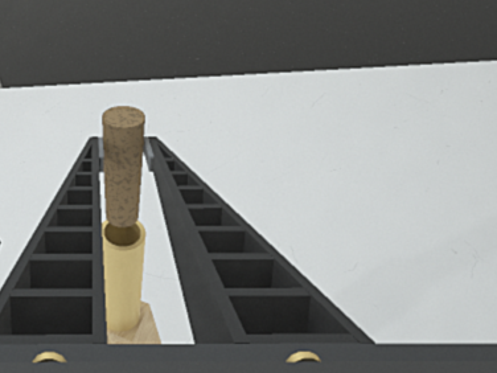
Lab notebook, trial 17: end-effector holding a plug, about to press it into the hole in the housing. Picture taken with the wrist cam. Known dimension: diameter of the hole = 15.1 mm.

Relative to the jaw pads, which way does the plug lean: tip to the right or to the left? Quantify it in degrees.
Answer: 1° right
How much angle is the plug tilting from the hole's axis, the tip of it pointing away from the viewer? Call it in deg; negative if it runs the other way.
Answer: -6
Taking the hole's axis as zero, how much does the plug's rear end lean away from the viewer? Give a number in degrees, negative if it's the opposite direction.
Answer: 6
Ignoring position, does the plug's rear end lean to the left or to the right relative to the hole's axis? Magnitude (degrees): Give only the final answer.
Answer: 1° left
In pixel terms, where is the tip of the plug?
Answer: (122, 215)
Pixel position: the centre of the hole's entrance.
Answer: (122, 232)
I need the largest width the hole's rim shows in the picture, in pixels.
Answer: 37
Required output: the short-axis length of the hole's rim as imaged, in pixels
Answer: 28
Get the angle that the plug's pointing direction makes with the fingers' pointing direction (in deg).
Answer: 76
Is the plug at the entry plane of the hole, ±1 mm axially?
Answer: no
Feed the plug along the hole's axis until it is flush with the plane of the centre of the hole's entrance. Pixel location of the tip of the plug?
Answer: (121, 232)
